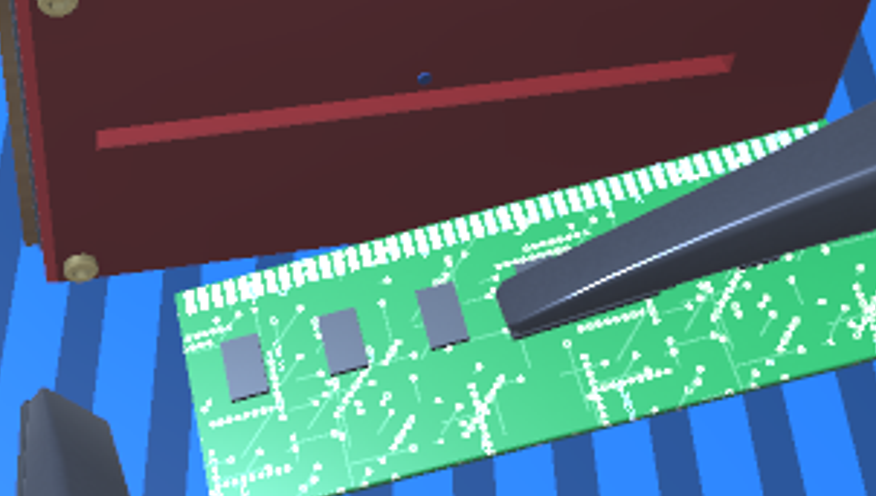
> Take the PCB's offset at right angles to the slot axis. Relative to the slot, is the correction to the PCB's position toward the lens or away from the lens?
Toward the lens
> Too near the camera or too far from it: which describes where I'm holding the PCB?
Too far from it.
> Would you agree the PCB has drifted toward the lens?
No
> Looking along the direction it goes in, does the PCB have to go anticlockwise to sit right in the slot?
No
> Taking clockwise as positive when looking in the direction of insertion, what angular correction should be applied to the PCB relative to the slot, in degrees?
15°
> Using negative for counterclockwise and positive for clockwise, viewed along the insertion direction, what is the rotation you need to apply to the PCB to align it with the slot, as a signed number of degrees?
+15°
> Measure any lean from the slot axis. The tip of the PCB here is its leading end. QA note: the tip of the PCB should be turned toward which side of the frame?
Left
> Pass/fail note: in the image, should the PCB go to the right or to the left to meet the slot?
To the left
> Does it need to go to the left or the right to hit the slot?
left
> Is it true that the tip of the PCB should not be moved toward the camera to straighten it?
Yes
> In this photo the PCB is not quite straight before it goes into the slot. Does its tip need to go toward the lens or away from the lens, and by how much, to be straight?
Away from the lens, 8°
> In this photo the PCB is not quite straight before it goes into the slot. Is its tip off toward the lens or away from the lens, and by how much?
Toward the lens, 8°
